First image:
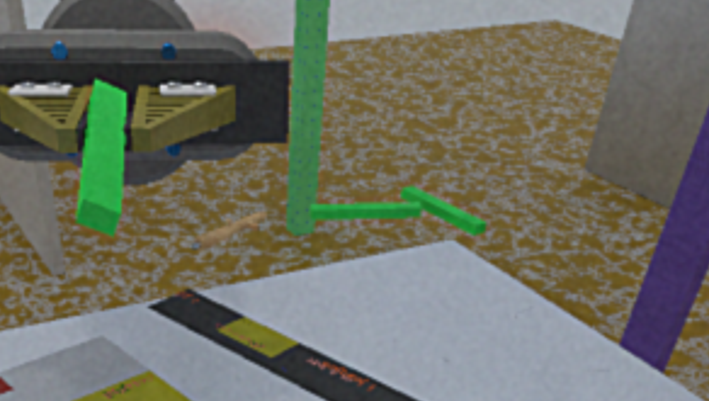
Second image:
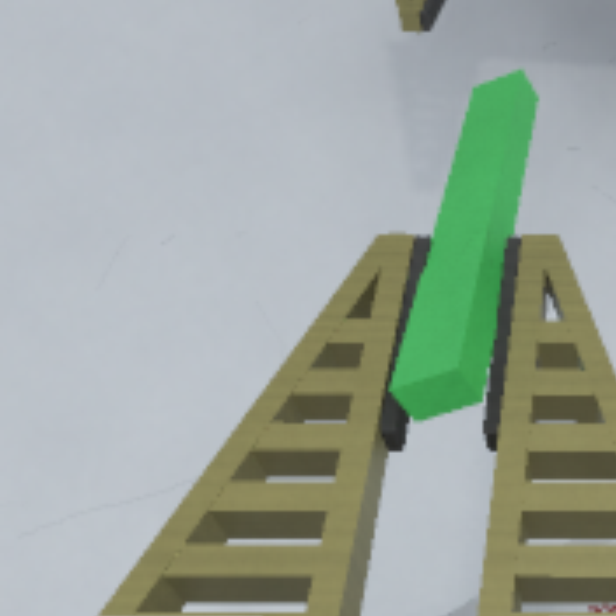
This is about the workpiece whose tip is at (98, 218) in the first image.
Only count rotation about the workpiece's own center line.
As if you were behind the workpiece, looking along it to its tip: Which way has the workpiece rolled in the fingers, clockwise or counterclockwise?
Counterclockwise
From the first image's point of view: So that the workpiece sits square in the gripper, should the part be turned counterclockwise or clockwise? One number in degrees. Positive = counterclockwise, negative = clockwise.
+23.4
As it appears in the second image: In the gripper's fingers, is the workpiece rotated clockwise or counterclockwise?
Counterclockwise
